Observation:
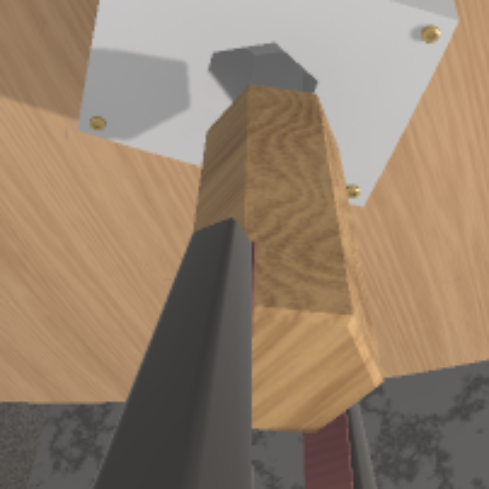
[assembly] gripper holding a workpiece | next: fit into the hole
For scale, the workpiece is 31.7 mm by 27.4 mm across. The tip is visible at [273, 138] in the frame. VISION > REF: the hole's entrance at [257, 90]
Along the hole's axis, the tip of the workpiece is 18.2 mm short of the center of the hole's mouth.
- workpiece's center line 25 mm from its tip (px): [275, 195]
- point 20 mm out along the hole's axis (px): [250, 142]
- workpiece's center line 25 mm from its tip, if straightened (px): [264, 215]
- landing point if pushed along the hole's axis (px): [278, 91]

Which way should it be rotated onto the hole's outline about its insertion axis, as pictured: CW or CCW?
CCW

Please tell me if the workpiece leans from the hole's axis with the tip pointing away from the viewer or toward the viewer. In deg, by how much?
13° away

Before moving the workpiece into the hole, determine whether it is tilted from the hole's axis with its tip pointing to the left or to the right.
left

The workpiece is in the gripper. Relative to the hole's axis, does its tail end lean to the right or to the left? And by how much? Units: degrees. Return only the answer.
4° right
